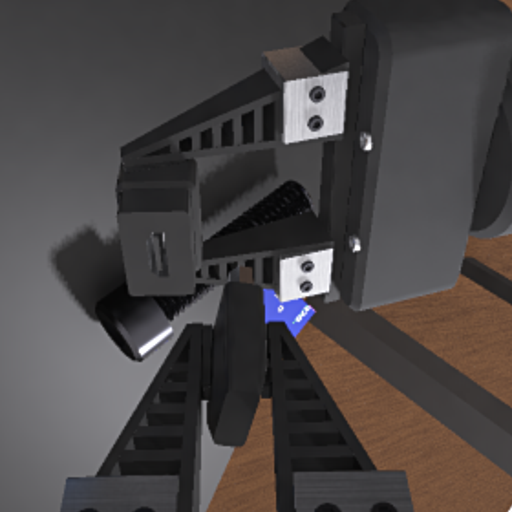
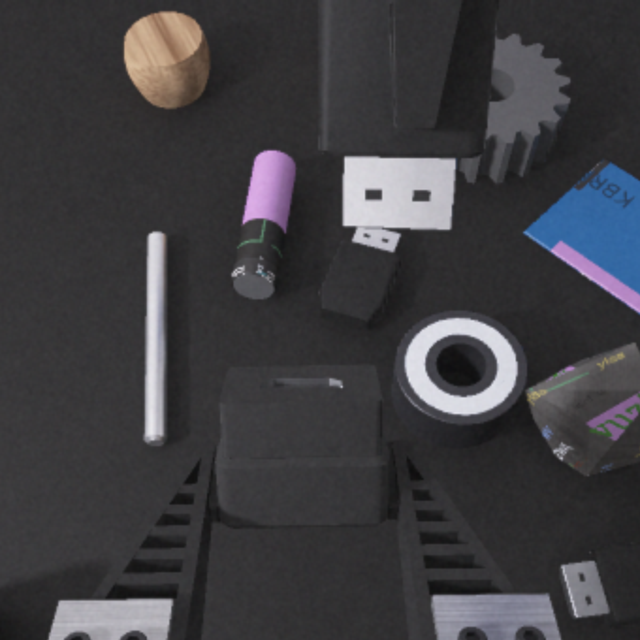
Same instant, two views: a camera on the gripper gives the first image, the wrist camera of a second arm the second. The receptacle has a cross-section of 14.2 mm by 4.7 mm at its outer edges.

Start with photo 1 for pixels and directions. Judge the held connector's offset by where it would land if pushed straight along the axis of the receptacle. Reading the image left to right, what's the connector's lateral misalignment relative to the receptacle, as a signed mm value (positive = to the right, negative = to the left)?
+18.5 mm
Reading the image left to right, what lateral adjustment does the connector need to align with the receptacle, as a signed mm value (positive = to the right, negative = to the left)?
-18.5 mm
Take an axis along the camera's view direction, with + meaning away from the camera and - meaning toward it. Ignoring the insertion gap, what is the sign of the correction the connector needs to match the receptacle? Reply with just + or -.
+
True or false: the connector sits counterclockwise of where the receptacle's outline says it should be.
False.
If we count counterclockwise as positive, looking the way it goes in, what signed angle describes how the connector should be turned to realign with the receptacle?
13°
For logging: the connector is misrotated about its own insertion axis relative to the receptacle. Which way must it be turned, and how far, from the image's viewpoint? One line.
counterclockwise 13 degrees
